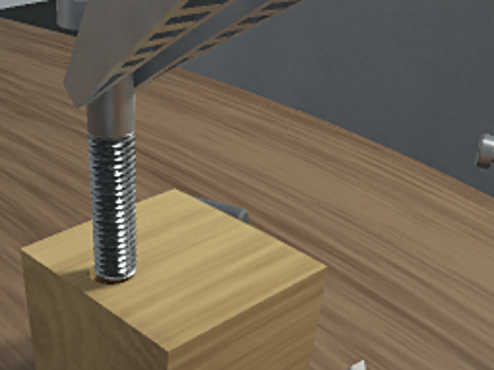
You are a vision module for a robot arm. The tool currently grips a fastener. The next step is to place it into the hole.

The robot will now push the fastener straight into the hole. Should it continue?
No. Move the fastener 1.2 mm to the left and 1.4 mm further from the camera. Then slide it straight in.
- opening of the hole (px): (111, 271)
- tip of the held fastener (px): (115, 269)
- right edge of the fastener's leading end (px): (136, 269)
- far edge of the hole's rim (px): (111, 260)
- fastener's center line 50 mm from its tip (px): (109, 96)
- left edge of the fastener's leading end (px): (94, 270)
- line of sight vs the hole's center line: 58°
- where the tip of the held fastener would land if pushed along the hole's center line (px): (115, 274)
